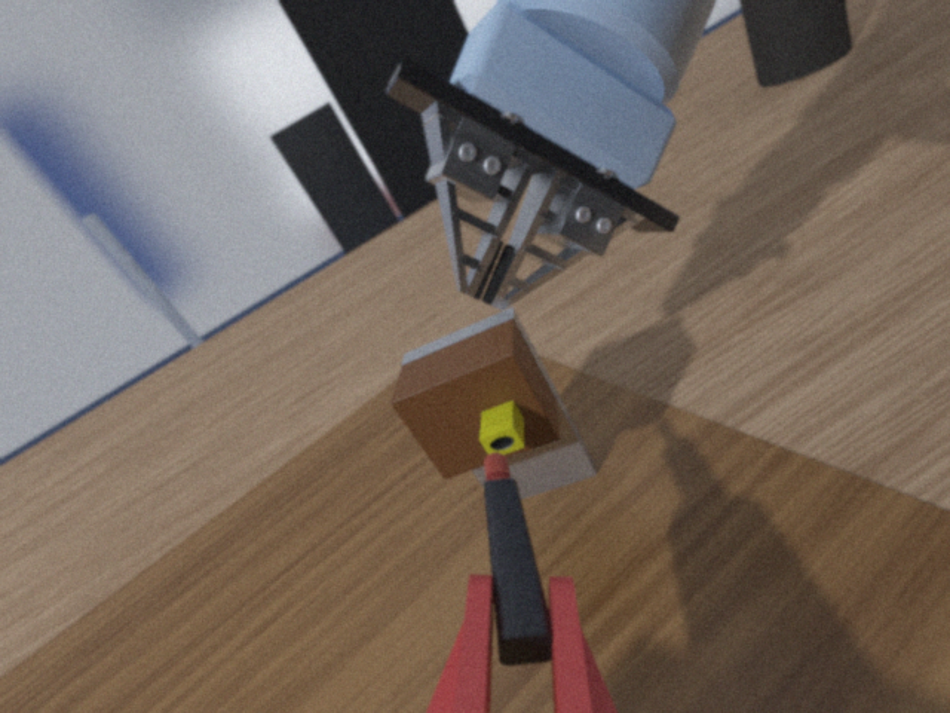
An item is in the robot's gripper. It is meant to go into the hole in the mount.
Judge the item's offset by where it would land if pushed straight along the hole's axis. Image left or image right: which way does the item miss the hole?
Image left
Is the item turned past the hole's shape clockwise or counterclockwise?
clockwise
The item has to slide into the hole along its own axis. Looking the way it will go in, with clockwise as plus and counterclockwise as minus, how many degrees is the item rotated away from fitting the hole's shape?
+24°
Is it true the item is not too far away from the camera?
Yes
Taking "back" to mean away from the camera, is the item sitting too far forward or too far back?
too far forward
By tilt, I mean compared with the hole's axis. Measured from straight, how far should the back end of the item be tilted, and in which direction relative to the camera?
2°, away from the camera
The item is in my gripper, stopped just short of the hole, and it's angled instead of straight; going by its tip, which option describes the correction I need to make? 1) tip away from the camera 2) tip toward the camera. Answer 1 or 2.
2
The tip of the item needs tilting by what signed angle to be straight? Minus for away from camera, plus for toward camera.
+2°
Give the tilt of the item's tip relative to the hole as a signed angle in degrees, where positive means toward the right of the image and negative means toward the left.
-8°
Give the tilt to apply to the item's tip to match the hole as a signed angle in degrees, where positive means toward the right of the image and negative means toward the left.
+8°
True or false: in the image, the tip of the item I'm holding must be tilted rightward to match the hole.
True
